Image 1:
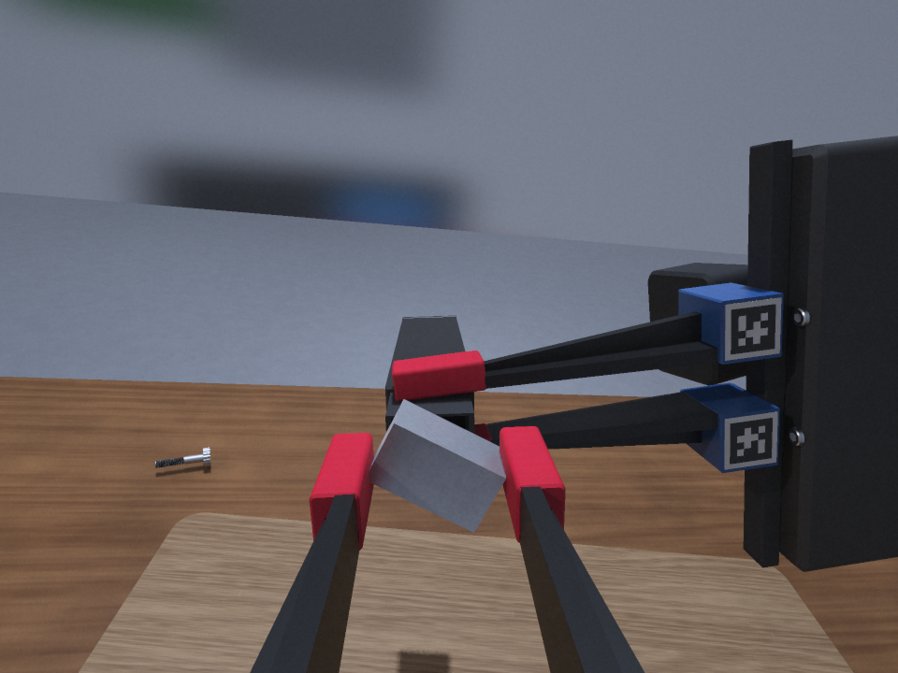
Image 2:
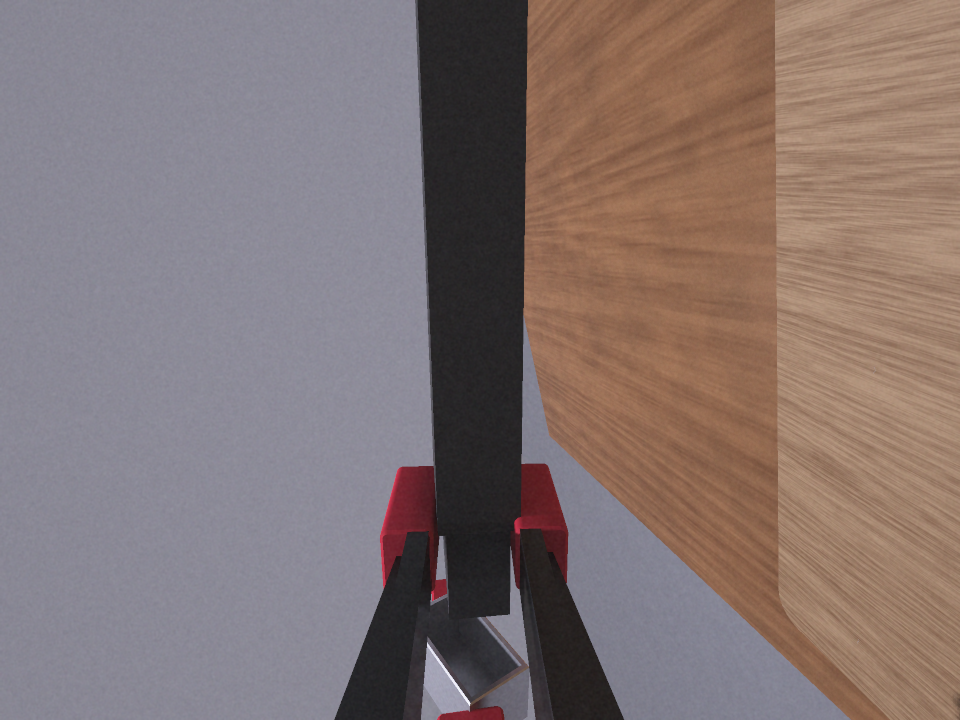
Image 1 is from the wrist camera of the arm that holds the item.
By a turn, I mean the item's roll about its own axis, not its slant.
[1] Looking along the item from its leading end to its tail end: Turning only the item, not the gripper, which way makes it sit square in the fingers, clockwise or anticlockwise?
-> Clockwise
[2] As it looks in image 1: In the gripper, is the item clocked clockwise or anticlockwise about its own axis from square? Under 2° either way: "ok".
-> Clockwise
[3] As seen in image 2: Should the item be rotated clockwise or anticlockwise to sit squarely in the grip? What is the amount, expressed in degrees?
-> Clockwise, 28°
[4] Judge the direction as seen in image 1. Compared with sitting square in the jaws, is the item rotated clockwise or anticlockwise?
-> Clockwise
